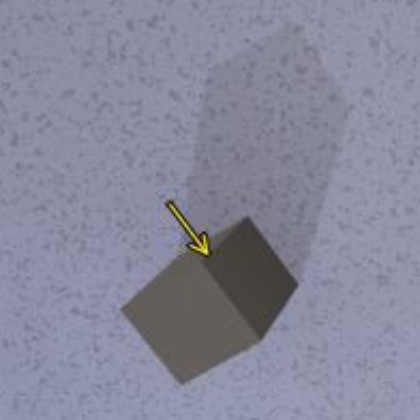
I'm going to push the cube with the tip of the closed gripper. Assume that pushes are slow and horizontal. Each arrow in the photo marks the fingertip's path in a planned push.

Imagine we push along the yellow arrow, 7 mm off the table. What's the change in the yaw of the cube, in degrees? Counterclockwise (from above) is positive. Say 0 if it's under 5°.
0
